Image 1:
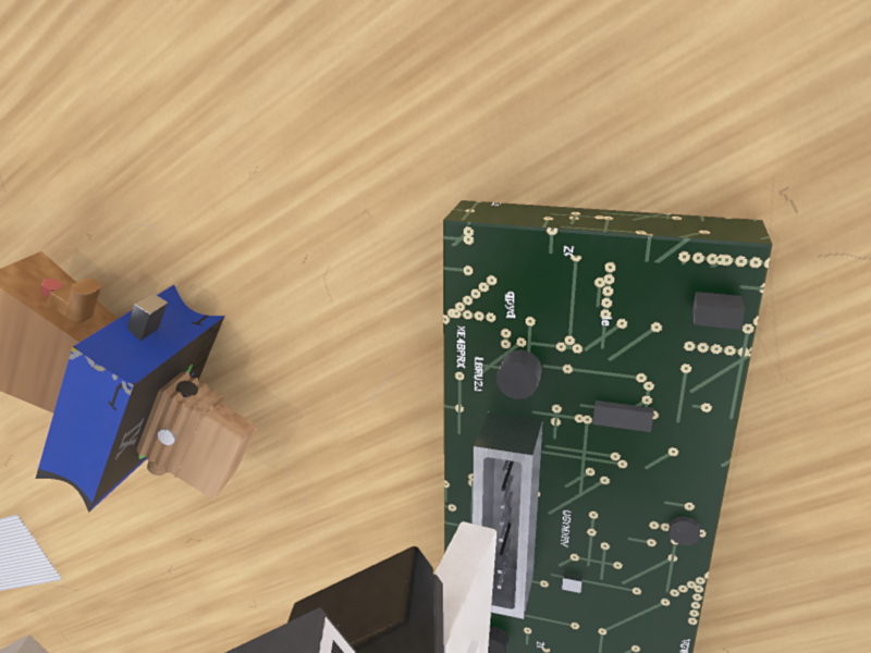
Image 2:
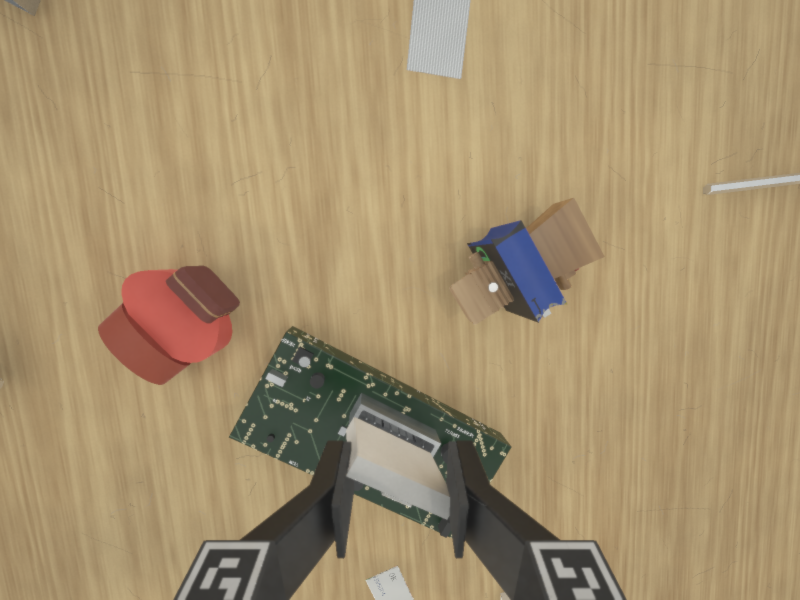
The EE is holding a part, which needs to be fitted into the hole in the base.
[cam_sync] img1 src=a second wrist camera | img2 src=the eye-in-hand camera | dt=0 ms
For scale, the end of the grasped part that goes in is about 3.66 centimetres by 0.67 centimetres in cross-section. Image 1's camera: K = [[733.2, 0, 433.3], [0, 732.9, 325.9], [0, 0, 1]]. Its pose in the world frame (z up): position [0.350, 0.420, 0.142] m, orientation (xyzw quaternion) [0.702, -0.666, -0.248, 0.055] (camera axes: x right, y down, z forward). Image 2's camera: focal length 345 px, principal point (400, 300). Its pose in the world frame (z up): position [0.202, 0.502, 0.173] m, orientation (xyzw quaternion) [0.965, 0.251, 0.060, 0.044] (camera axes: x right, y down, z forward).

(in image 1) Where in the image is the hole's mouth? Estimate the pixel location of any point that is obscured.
(499, 536)
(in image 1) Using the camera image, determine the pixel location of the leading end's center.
(473, 606)
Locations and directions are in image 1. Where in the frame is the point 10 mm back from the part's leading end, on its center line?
(457, 644)
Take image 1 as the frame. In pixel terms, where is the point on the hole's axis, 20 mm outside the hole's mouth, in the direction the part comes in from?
(477, 611)
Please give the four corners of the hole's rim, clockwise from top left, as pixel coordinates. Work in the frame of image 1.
(483, 456), (522, 462), (514, 610), (480, 602)
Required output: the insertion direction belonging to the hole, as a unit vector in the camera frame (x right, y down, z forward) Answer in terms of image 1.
[0.27, -0.41, 0.87]
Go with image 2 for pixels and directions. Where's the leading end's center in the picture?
(389, 442)
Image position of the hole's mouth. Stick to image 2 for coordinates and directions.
(395, 434)
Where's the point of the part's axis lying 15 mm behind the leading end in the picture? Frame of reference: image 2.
(396, 463)
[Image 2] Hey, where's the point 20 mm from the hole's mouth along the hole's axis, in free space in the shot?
(399, 460)
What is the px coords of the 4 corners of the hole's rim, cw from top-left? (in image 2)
(362, 409), (435, 445), (427, 459), (354, 424)
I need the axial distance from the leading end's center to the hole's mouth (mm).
14.0
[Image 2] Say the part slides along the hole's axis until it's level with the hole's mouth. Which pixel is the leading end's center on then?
(387, 425)
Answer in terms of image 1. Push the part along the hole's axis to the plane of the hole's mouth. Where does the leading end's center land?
(489, 555)
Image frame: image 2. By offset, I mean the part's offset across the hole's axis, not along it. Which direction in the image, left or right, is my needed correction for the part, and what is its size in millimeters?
Right, 3.0 mm
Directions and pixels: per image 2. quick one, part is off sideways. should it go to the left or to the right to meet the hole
to the right
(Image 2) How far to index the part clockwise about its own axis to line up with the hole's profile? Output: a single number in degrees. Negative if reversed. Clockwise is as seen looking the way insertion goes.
-1.1
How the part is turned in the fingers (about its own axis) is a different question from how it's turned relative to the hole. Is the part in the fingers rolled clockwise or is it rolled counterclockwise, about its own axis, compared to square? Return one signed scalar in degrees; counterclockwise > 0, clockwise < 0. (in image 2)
-30.4
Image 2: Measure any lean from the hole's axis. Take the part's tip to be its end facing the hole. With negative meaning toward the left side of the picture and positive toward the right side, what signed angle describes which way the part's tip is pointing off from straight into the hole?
-5.5°
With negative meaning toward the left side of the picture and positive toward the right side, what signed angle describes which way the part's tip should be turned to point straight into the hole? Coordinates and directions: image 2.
+5.5°
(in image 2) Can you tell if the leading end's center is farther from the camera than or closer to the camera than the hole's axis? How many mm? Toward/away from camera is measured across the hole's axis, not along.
4.8 mm closer
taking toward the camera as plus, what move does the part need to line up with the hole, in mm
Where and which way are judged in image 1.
+5.5 mm
